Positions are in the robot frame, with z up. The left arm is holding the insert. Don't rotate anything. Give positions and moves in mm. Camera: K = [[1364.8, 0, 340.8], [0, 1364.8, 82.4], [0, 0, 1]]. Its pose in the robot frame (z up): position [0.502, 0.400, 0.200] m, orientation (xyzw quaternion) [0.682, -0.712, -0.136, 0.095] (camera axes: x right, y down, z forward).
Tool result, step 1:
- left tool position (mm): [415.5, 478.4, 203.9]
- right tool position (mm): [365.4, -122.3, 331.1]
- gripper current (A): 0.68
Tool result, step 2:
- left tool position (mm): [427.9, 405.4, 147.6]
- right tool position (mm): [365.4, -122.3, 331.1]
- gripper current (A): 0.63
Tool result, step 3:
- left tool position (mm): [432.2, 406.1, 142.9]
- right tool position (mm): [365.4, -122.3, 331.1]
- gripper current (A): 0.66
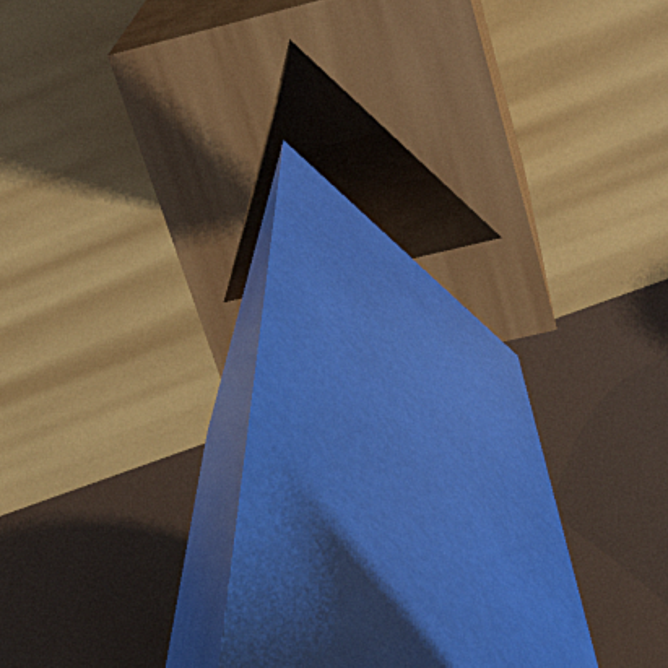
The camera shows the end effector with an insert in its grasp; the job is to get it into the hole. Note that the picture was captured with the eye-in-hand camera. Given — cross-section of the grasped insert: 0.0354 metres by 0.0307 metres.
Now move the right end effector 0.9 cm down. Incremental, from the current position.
[0.0, 0.0, -9.0]
